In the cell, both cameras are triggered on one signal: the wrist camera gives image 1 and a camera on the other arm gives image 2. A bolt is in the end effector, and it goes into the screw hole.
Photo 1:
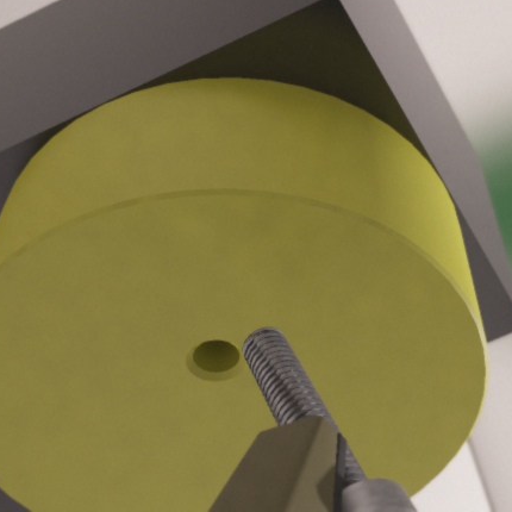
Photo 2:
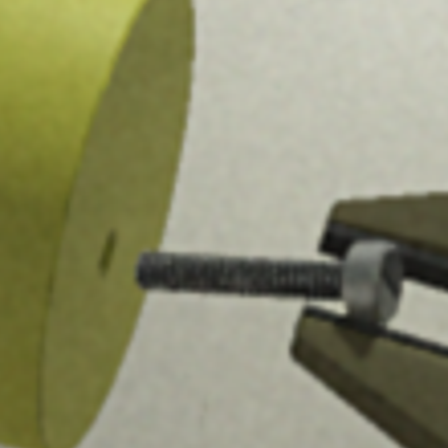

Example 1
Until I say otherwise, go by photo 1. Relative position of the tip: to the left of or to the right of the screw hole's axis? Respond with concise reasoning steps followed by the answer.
Tip at (263, 344), screw hole at (216, 361)
Gap along the axis ≈ 7.1 mm
Pushed straight in, it lands at (265, 300)
Its miss has a component of 44.9 px to the right
Scale that way ≈ 8.62 px/mm
Offset = 44.9 / 8.62 = 5.2 mm
So: right
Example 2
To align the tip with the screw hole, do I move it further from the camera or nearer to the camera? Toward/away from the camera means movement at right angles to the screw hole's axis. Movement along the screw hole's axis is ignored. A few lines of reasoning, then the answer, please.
Photo 1: tip at (263, 344), screw hole at (216, 361)
Photo 2: tip at (143, 270), screw hole at (107, 254)
Let g be the gap along the axis, d the offset away from photo 1's camera, and s the offset to the right in photo 1
s ≈ 5.2 mm
In photo 1 it looks -1.9 mm out along the axis: 0.72 g + 0.69 d - 0.02 s = -1.9
In photo 2 it looks 4.7 mm out along the axis: 0.98 g + 0.17 d - 0.11 s = 4.7
Solving: g = 7.1 mm, d = -10.0 mm
So: further
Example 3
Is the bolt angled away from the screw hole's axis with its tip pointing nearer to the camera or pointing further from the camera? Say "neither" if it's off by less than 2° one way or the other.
further
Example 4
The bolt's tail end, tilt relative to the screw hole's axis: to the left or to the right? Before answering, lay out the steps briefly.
Tip at (263, 344)
20 mm back along its center line: (326, 462)
If it were straight, that would be at (257, 500)
The difference has a component of 66.2 px to the right
At about 10.85 px/mm, that's 66.2 / 10.85 = 6.1 mm
Its tail end leans asin(6.1 / 20) = 18° that way, so its tip points to the left
So: right
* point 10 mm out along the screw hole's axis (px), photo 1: (209, 426)
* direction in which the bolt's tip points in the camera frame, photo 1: [-0.47, -0.39, 0.79]
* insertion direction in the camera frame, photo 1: [-0.15, -0.56, 0.82]
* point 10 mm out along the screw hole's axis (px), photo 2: (182, 272)
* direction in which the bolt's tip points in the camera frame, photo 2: [-0.93, -0.03, 0.36]
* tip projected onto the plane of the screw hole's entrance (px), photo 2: (87, 257)
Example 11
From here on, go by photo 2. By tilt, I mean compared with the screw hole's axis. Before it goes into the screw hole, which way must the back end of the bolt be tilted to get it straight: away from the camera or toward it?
The back end must be tilted 19° away from the camera.
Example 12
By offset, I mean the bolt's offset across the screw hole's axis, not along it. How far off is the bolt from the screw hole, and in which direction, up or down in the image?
0.9 mm down
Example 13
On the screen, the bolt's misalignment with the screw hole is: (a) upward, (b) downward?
(b) downward
